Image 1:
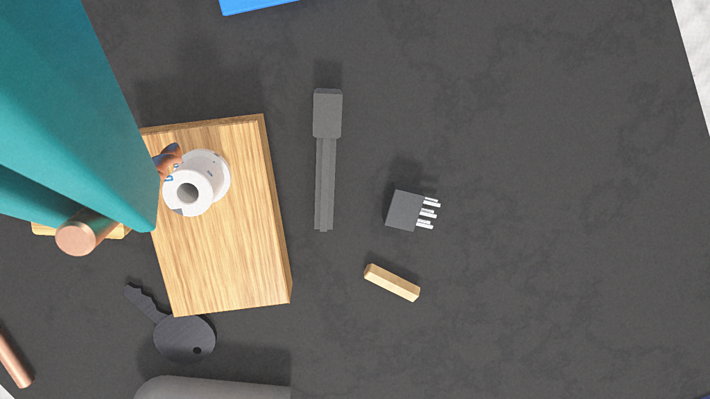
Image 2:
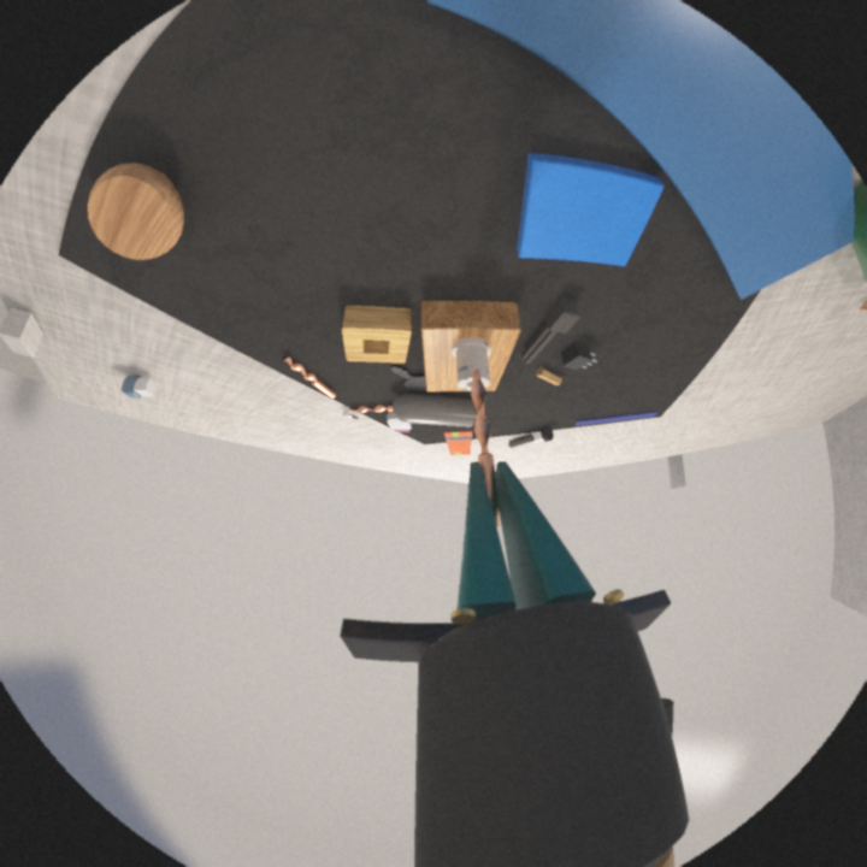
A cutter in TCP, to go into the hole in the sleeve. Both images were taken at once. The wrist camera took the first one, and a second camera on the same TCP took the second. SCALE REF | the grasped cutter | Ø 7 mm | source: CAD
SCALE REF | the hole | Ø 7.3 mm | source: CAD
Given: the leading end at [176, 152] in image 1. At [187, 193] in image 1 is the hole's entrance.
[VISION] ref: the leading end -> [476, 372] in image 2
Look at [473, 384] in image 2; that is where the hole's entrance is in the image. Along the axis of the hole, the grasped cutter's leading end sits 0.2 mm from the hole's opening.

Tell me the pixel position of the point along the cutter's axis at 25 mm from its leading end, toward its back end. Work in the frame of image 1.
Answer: [152, 173]
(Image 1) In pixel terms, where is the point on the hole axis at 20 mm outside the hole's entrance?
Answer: [167, 214]
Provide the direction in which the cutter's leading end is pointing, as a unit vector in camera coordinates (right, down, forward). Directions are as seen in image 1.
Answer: [-0.09, -0.31, 0.94]
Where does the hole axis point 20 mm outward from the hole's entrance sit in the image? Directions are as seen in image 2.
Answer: [476, 422]
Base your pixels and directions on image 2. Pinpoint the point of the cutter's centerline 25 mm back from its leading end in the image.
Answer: [482, 423]
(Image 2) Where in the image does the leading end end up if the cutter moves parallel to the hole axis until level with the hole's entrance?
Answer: [476, 372]
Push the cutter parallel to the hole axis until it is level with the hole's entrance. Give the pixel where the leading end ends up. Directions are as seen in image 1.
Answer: [176, 152]
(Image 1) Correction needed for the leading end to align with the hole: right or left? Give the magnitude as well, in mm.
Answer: right, 1.8 mm
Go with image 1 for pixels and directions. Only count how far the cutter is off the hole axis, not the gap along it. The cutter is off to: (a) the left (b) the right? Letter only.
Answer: a
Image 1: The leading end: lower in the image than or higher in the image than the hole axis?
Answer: higher
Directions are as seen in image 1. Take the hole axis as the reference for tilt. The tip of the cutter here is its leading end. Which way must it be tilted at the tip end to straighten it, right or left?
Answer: right
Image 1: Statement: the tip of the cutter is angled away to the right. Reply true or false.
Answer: false
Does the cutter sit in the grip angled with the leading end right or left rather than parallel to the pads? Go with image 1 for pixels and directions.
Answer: left
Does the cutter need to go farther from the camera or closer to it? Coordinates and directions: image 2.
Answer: Farther from the camera, by 14.0 mm.
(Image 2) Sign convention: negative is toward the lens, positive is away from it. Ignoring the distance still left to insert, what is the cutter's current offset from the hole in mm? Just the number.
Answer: -14.0
